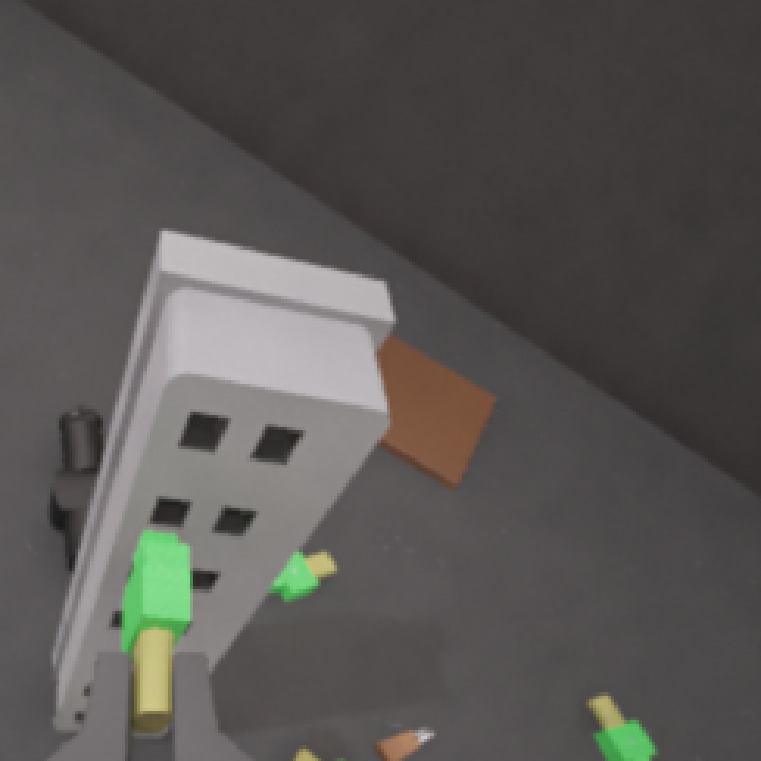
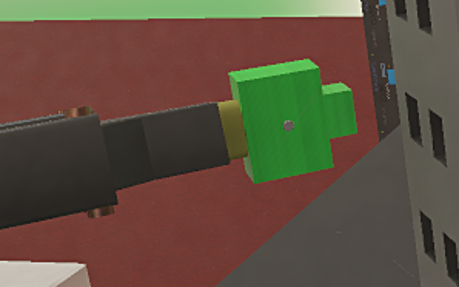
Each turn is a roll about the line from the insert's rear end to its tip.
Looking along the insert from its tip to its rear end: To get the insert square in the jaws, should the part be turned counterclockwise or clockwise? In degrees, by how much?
clockwise, 14°

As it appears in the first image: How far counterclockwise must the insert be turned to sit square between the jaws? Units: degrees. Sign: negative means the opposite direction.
14

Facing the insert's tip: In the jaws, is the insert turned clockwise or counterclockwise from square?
counterclockwise
